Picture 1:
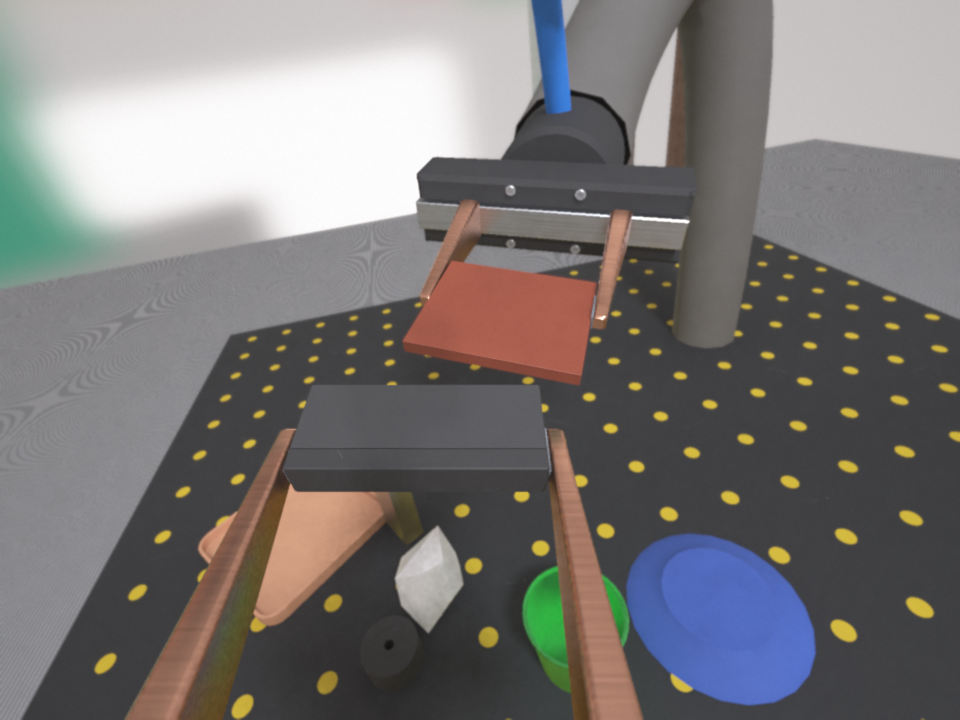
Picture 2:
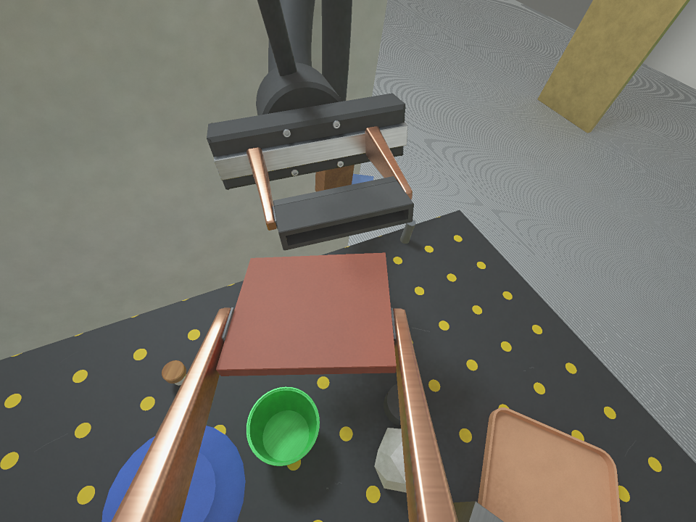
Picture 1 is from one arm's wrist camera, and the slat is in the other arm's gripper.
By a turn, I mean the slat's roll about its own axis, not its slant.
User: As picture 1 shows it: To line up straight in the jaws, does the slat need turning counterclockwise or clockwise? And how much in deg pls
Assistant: 3 degrees counterclockwise

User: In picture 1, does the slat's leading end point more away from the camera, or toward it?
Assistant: Toward

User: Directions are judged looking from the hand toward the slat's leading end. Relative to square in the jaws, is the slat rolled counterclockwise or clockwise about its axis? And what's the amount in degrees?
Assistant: 3 degrees counterclockwise

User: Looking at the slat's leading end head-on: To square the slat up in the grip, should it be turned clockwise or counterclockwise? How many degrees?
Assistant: 3 degrees counterclockwise

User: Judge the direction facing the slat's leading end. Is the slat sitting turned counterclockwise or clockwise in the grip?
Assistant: Clockwise

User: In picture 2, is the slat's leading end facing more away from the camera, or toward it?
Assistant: Away
